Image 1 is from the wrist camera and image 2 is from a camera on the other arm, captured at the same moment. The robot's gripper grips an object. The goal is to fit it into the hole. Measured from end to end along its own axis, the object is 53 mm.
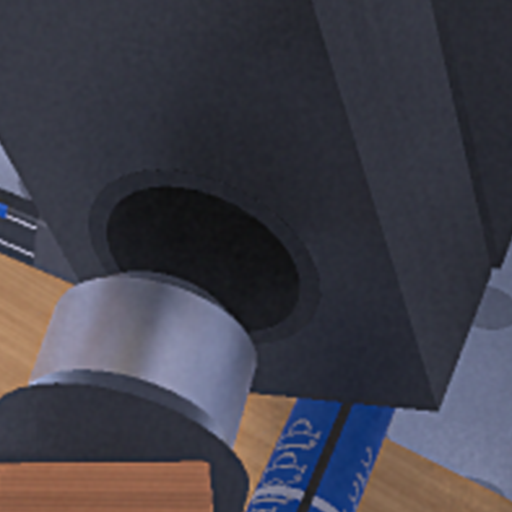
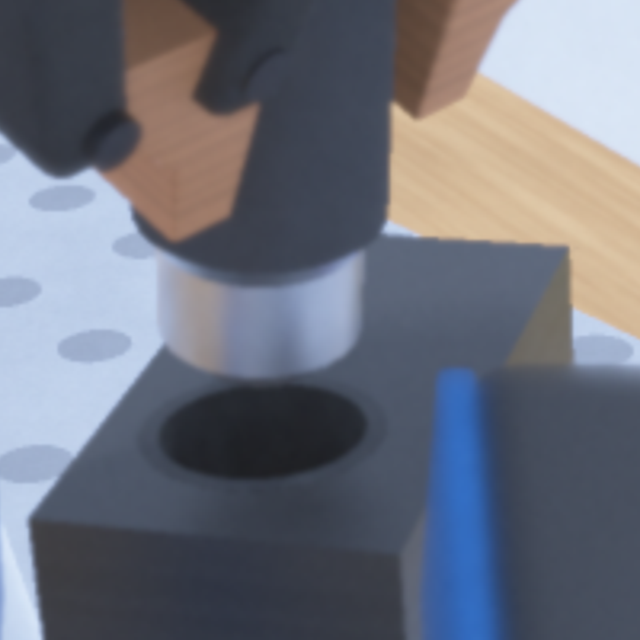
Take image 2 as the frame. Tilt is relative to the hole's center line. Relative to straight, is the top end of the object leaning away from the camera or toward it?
It leans 7.2 degrees toward the camera.
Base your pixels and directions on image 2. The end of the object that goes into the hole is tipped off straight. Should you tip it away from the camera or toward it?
toward
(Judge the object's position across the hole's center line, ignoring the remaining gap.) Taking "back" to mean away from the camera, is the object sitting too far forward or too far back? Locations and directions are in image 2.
too far back
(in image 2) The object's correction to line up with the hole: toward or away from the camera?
Toward
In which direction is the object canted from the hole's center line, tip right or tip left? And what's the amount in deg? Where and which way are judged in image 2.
Left, 4.2°
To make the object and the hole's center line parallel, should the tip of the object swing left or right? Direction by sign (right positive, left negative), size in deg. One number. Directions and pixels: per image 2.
4.2
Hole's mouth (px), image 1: [201, 263]
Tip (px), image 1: [161, 316]
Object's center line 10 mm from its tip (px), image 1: [130, 416]
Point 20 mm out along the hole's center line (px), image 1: [108, 443]
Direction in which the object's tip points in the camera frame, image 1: [0.29, -0.87, 0.39]
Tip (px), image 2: [259, 347]
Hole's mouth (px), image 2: [262, 430]
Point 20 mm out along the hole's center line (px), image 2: [245, 219]
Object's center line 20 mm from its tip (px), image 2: [260, 144]
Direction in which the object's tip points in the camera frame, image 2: [0.00, 0.86, 0.51]
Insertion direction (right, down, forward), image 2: [0.08, 0.91, 0.40]
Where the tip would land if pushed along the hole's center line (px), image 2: [265, 423]
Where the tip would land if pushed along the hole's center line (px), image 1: [194, 252]
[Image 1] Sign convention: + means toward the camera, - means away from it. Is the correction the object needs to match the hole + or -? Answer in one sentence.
The correction is -.
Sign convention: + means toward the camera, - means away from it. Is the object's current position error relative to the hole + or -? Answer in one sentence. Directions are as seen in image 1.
The error is +.
